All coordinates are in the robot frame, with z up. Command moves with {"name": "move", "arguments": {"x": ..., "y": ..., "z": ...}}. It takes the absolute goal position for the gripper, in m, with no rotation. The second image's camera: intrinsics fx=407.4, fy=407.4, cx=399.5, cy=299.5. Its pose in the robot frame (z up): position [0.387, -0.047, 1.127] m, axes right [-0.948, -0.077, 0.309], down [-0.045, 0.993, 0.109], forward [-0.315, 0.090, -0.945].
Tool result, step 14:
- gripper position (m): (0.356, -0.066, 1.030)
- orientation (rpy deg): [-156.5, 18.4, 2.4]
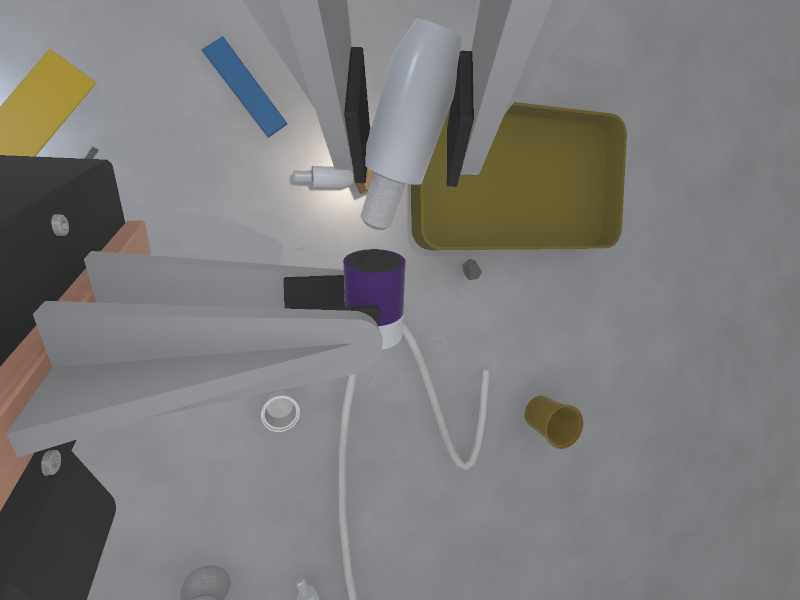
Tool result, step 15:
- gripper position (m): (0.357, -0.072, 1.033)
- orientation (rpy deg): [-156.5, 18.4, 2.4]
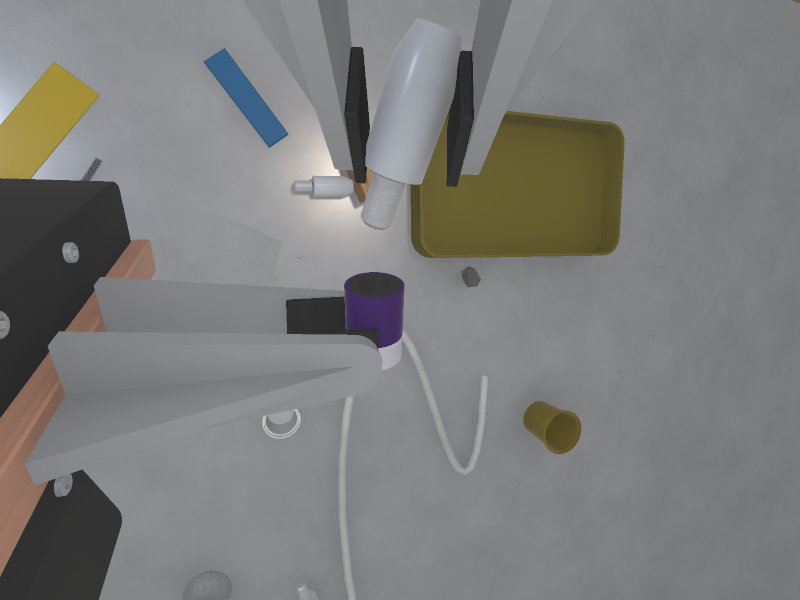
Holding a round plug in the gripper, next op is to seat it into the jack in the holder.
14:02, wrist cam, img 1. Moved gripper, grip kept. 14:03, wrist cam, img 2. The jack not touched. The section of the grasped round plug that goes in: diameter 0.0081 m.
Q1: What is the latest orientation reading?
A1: [-156.5, 18.4, 2.4]
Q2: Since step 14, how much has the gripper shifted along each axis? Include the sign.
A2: (0.001, -0.006, 0.003)
